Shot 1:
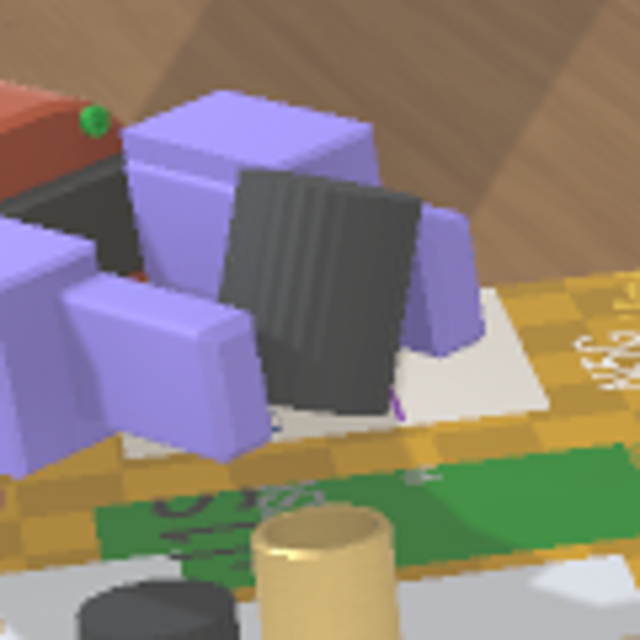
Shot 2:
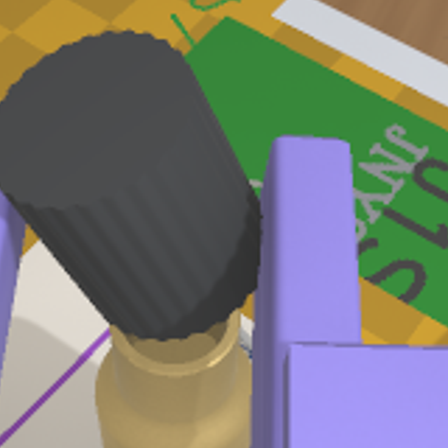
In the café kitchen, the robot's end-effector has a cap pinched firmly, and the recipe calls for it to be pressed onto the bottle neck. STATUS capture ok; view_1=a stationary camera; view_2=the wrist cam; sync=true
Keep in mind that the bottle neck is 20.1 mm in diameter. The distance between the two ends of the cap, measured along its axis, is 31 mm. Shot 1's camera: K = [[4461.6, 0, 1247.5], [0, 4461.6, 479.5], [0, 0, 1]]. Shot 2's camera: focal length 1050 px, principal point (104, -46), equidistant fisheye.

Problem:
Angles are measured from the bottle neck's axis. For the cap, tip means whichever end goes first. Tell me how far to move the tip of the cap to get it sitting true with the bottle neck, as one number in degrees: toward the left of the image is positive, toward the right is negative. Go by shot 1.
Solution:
-15°

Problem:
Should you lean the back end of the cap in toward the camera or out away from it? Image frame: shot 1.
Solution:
toward

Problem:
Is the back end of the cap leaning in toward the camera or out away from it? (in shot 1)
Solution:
away

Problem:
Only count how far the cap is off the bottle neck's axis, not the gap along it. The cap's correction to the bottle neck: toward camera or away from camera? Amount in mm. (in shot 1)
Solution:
Toward camera, 0.7 mm.

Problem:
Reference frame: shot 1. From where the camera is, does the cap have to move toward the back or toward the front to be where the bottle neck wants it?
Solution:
front

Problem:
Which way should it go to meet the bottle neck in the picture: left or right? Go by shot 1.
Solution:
Right

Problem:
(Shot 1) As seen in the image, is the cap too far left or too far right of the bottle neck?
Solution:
Too far left
